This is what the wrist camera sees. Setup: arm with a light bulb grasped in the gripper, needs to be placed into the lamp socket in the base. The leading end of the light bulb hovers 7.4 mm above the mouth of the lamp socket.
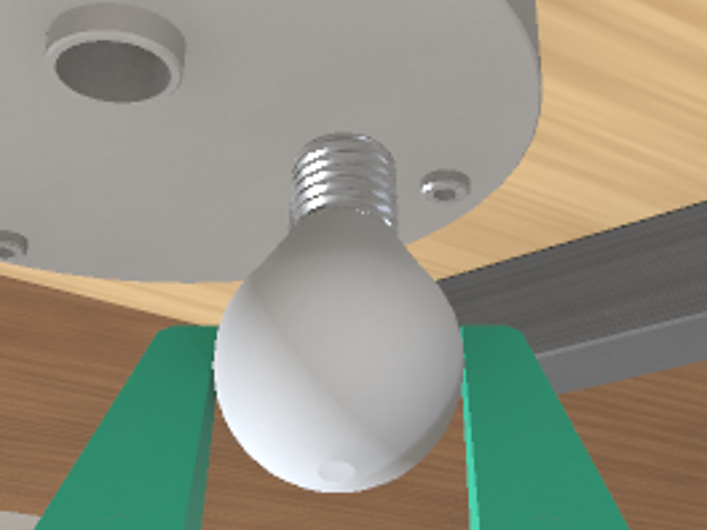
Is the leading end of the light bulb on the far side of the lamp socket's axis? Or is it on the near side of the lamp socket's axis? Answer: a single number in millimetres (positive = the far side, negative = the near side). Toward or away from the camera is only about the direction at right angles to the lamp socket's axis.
4.8
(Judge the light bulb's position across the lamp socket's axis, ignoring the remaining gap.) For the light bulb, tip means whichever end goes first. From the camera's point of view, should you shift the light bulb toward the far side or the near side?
The near side
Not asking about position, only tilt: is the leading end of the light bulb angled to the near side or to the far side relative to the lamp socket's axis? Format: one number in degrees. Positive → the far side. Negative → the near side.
15
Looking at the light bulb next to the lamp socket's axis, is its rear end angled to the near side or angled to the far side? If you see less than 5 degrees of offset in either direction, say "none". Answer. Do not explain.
near side
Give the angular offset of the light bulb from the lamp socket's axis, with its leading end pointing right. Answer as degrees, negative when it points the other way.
2
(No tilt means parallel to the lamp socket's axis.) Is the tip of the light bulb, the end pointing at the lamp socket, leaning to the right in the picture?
Yes
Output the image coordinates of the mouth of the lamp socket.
(113, 72)
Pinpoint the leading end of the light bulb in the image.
(344, 166)
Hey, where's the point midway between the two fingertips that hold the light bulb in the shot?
(340, 336)
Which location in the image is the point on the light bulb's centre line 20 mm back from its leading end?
(340, 307)
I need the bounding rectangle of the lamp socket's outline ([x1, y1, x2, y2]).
[55, 40, 171, 102]
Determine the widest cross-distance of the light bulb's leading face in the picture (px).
101
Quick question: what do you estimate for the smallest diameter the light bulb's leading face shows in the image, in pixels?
70
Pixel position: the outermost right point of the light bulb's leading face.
(395, 171)
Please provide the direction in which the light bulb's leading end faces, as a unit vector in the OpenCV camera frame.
[0.00, -0.66, 0.75]
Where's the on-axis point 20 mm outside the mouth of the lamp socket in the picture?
(92, 235)
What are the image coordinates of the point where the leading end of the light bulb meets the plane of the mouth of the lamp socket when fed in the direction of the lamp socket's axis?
(345, 110)
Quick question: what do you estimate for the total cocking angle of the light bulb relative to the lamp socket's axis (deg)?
15
